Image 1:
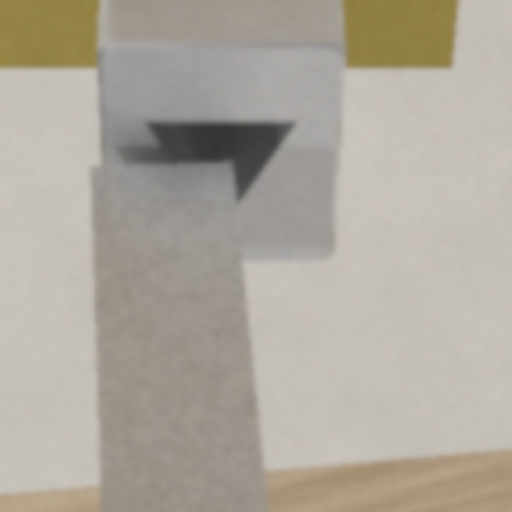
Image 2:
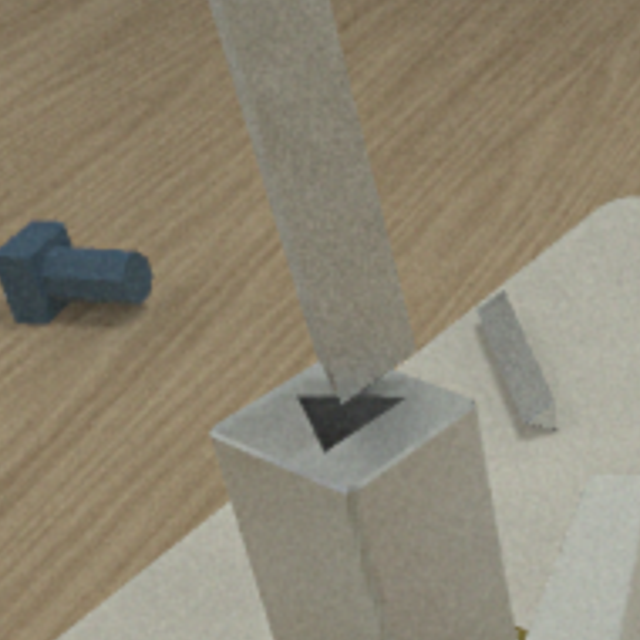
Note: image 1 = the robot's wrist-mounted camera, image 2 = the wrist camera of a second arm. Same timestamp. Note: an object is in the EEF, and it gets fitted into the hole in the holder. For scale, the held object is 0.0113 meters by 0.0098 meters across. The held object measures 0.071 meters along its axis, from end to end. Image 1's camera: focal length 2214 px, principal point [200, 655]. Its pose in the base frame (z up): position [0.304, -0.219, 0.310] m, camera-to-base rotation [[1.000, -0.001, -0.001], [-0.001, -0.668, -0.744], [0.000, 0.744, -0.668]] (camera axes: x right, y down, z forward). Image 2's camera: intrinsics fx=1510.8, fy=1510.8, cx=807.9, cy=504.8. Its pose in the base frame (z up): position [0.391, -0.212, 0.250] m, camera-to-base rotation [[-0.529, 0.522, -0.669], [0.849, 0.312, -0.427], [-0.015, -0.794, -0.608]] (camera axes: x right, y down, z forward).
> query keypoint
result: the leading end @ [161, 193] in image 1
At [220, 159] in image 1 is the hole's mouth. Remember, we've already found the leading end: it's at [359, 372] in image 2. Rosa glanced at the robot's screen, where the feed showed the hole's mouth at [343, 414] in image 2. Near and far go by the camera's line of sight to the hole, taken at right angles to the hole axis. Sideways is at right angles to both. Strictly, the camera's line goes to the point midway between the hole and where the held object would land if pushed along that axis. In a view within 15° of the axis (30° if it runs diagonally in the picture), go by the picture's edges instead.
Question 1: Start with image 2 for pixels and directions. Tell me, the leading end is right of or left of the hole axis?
Right
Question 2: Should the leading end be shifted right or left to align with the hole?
Left
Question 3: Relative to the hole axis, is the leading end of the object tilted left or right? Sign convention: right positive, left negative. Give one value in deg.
2
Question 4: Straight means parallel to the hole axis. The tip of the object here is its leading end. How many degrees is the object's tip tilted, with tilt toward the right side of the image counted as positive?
2°
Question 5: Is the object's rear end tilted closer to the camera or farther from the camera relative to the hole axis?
Closer
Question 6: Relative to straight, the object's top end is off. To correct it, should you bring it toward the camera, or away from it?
away
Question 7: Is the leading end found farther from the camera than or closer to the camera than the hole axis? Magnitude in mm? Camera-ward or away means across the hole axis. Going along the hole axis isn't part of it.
4.4 mm farther
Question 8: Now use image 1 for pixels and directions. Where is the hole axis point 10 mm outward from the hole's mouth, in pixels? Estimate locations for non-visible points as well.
[221, 235]
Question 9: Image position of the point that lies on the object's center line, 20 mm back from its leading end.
[172, 356]
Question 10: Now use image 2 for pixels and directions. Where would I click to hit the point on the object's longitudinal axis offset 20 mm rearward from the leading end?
[312, 206]
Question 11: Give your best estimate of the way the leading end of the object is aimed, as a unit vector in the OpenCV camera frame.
[0.04, 0.77, 0.64]
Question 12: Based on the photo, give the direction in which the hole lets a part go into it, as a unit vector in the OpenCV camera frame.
[0.01, 0.79, 0.61]
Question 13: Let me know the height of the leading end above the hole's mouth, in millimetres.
2.0
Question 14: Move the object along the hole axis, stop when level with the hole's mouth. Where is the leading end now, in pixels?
[362, 388]
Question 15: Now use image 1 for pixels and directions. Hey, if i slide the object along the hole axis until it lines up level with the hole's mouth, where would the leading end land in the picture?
[162, 179]
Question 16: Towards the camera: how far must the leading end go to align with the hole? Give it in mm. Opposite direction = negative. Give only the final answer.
2.0
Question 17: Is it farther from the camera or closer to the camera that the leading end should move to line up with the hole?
Closer
